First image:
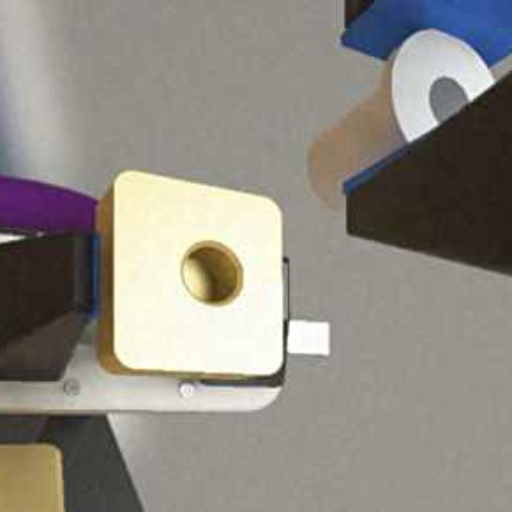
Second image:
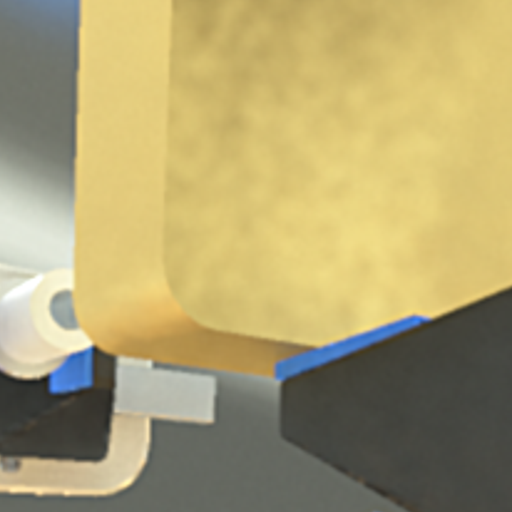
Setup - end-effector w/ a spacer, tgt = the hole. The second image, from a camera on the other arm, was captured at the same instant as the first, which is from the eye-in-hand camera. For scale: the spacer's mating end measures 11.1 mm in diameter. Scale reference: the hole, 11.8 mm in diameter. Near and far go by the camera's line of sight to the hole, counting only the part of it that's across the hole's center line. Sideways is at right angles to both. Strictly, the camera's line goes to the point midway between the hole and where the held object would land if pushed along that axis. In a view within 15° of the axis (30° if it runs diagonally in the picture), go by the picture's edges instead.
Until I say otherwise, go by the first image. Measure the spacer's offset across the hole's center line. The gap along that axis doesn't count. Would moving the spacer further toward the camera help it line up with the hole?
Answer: No

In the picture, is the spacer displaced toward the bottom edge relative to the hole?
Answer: No

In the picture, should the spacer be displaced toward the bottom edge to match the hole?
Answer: Yes

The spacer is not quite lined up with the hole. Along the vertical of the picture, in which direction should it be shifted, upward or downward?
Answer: Downward
